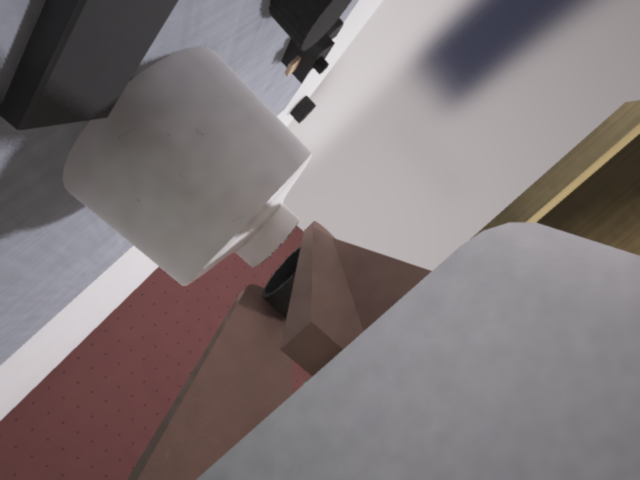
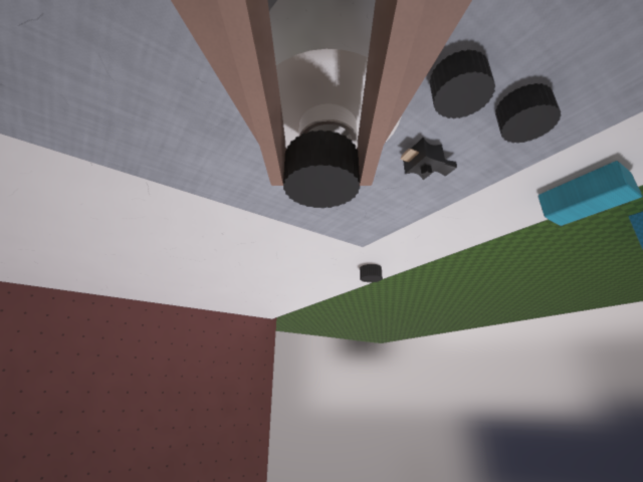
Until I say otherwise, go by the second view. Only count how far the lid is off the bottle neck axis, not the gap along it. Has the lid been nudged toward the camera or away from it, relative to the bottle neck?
Toward it
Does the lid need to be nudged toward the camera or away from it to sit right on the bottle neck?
Away from it
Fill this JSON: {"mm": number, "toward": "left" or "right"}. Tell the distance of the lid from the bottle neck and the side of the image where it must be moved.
{"mm": 3, "toward": "right"}
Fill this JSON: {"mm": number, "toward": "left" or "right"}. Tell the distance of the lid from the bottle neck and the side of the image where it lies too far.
{"mm": 3, "toward": "left"}
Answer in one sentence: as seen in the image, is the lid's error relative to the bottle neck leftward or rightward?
Its error is leftward.
